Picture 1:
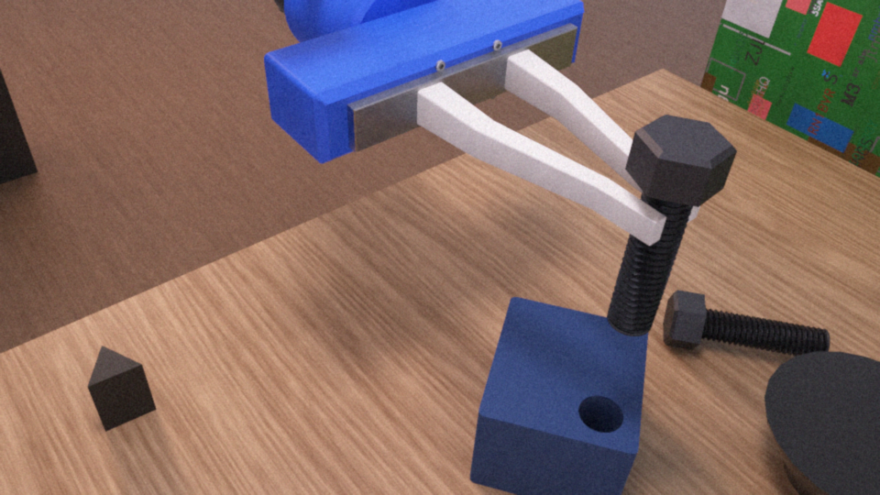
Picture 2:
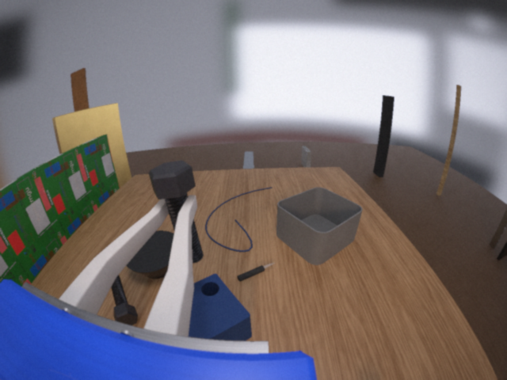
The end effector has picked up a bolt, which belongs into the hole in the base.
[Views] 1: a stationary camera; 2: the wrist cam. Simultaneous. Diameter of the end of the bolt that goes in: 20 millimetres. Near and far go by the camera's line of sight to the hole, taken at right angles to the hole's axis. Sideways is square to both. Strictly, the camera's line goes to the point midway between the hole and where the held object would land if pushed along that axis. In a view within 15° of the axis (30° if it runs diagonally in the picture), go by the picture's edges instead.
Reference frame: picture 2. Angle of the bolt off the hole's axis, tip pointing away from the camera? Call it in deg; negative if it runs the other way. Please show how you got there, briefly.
If it were straight, the bolt would be seen about 48° from end-on
It's seen about 48° from end-on
Its back end leans 48 - 48 = 0°
Answer: 0
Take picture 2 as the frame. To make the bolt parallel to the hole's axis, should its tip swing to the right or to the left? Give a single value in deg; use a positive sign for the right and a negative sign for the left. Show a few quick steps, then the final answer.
Tip at [194, 256]
50 mm back along its center line: [180, 214]
If it were straight, that would be at [183, 213]
The difference has a component of 2.3 px to the left
At about 1.16 px/mm, that's 2.3 / 1.16 = 2.0 mm
Its back end leans asin(2.0 / 50) = 2° that way, so its tip points to the right
Answer: -2
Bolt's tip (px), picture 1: [629, 321]
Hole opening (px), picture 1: [601, 413]
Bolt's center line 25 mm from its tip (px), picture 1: [642, 278]
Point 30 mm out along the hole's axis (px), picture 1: [613, 373]
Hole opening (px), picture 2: [210, 288]
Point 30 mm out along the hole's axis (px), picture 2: [205, 272]
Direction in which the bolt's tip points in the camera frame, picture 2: [0.07, 0.89, 0.46]
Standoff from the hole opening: 56.9 mm
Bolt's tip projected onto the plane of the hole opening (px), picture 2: [204, 291]
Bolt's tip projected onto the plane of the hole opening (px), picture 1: [603, 402]
